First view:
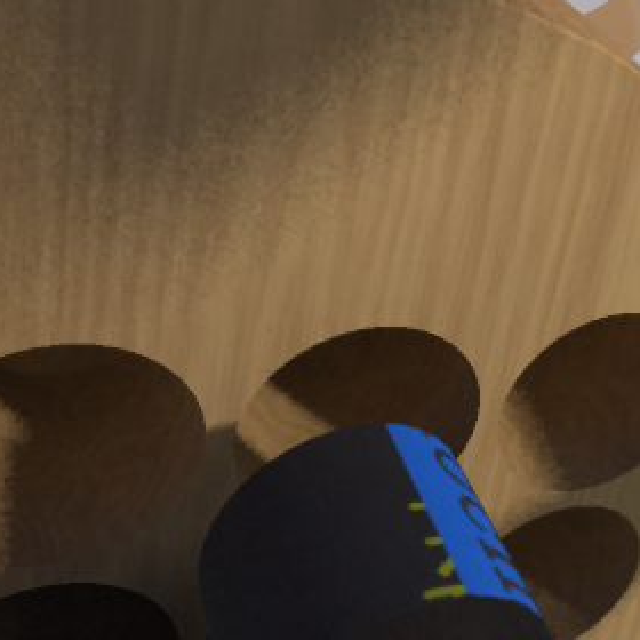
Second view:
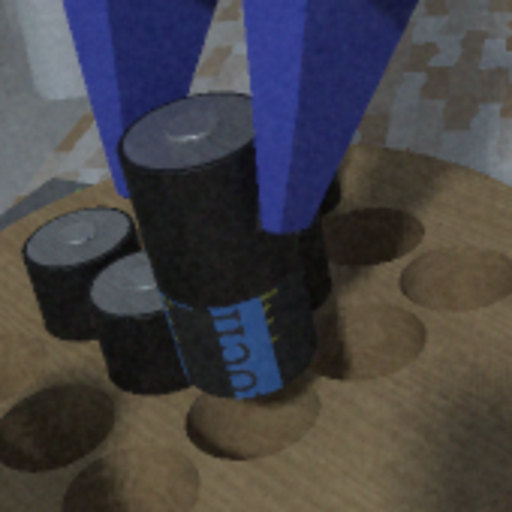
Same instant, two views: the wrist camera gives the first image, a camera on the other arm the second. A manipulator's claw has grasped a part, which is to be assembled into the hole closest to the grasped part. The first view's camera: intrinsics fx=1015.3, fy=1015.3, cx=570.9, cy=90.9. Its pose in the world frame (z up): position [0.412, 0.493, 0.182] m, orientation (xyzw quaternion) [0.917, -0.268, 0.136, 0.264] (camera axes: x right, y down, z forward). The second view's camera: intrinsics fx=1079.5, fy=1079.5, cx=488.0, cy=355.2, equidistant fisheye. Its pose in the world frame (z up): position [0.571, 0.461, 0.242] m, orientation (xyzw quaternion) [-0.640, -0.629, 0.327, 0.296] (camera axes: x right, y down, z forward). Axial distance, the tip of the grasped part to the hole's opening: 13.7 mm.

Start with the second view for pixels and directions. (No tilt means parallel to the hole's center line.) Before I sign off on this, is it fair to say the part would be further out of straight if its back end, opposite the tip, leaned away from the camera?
No
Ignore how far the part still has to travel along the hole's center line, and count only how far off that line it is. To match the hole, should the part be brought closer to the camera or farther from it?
Closer
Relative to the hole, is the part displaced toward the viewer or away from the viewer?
Away from the viewer
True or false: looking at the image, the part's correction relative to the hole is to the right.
False
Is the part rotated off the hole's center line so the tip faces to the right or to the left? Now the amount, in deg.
2° right
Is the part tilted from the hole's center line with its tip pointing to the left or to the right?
Right
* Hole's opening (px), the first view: (362, 429)
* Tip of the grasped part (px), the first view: (338, 533)
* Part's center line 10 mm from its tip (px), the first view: (362, 596)
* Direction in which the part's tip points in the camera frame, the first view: [-0.46, -0.38, 0.81]
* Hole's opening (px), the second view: (252, 413)
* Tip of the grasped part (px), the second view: (250, 351)
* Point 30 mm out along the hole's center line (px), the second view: (228, 311)
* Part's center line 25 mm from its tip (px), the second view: (228, 268)
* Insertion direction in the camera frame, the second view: [0.05, 0.79, 0.61]
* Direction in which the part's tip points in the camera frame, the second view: [0.06, 0.74, 0.67]
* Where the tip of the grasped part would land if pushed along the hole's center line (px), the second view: (260, 395)
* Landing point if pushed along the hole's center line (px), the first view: (317, 454)
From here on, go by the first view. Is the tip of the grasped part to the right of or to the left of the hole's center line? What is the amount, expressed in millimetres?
6.4 mm left
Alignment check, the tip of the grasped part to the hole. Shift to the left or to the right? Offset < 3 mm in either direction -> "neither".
Right
